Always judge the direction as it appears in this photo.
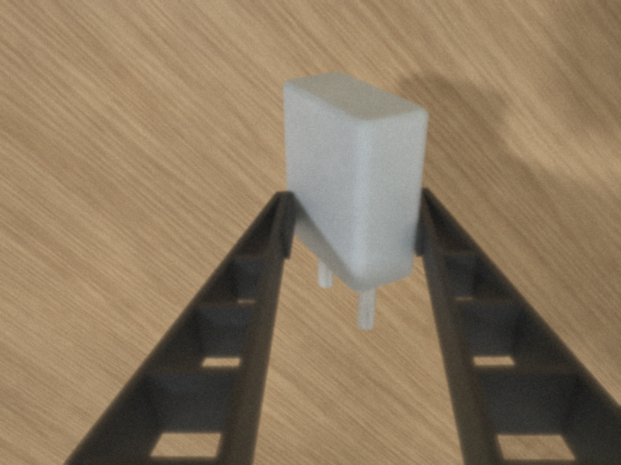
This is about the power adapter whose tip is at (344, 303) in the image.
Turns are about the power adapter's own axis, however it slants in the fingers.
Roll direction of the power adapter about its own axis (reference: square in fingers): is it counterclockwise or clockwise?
counterclockwise
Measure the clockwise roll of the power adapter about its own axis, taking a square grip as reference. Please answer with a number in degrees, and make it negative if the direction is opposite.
-31
